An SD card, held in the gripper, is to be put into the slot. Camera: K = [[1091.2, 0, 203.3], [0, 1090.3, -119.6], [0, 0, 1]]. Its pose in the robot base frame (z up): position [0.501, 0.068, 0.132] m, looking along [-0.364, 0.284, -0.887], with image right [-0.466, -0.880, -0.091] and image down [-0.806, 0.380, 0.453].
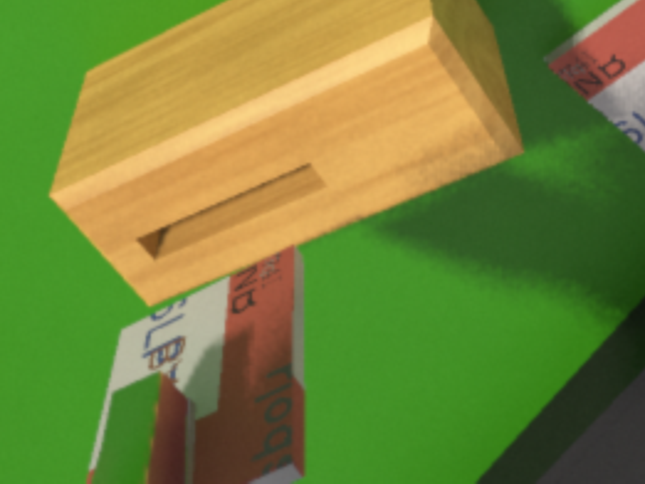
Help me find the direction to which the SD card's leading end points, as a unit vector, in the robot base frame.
[-0.17, 0.10, -0.98]
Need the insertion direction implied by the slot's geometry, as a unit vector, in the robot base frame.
[0.00, 0.00, -1.00]
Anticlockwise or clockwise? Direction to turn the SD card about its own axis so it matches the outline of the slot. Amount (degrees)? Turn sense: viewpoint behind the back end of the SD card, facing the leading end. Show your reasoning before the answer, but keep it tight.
Across its leading end, its midline runs from (126, 335) to (298, 249)
Matched to the slot, that would run from (126, 335) to (298, 249)
So it's rolled about 0°
Answer: 0°
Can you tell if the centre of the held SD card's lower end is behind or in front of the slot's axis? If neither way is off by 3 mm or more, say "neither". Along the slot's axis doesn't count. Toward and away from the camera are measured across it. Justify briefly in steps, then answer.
Leading end at (210, 293), slot at (229, 213)
Gap along the axis ≈ 12.1 mm
Pushed straight in, it lands at (218, 218)
Its miss has a component of 6.3 px away from the viewer
Scale that way ≈ 5.9 px/mm
Offset = 6.3 / 5.9 = 1.1 mm
Answer: neither
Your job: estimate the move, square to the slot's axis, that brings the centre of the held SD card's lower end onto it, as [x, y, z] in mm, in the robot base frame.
[0.3, -1.6, 0.0]
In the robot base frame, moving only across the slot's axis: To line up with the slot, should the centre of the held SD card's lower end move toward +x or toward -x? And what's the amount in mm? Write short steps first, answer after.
Move to the right ≈ 1.3 mm, along [-0.53, -0.85, 0.00]
Move away from the viewer ≈ -1.1 mm, along [-0.85, 0.53, 0.00]
x: 1.3 × -0.53 + -1.1 × -0.85 = 0.2 mm
Answer: 0.2 mm +x
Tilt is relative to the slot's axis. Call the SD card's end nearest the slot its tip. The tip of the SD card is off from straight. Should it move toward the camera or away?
toward
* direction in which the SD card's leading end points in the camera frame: [0.08, -0.27, 0.96]
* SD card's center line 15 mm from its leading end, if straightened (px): (198, 406)
